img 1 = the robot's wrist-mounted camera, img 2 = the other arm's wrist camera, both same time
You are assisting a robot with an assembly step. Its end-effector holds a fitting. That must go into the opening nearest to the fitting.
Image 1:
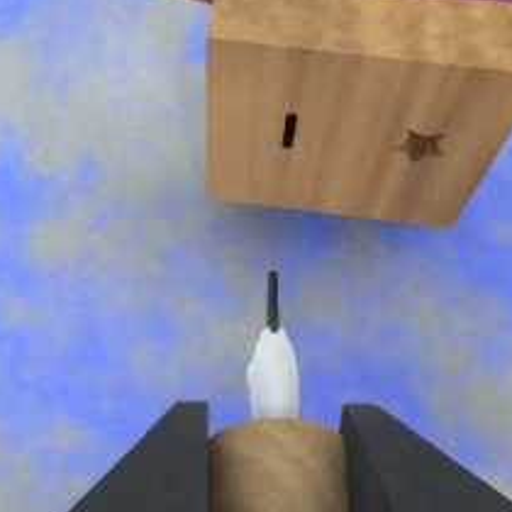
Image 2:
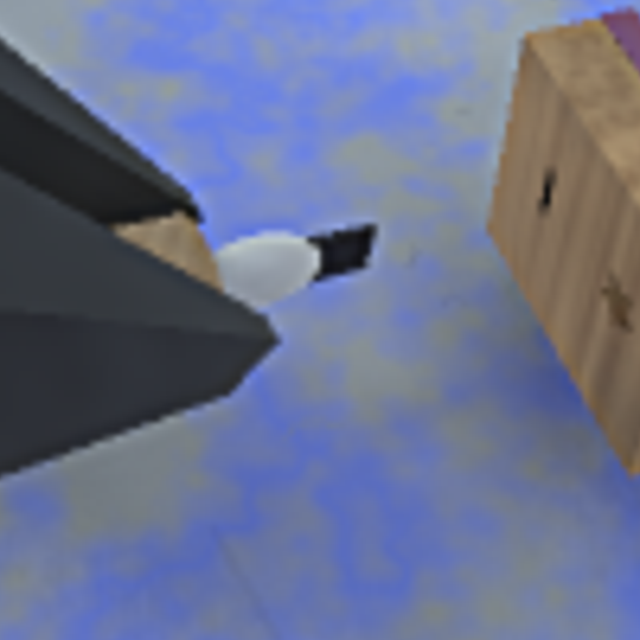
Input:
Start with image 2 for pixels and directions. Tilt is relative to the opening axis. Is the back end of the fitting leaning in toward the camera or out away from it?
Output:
toward

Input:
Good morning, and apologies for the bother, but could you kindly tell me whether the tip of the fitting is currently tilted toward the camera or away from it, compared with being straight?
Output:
Away

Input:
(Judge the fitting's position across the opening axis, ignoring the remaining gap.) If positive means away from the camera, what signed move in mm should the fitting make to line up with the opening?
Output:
-0.9 mm

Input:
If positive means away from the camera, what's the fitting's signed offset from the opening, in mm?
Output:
+0.9 mm
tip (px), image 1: (272, 286)
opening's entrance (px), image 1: (289, 131)
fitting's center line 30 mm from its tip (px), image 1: (276, 489)
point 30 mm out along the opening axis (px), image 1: (263, 320)
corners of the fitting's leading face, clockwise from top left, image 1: (268, 270), (277, 270), (275, 301), (266, 301)
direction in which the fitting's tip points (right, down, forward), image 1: [0.03, -0.91, 0.41]
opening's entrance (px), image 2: (547, 192)
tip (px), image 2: (369, 246)
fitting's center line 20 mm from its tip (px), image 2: (224, 280)
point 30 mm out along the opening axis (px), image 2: (323, 244)
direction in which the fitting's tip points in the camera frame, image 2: [0.89, -0.17, 0.42]
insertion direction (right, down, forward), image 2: [0.95, -0.20, 0.22]
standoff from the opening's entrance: 24.1 mm
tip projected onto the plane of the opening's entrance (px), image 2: (547, 204)
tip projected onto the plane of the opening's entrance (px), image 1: (292, 138)
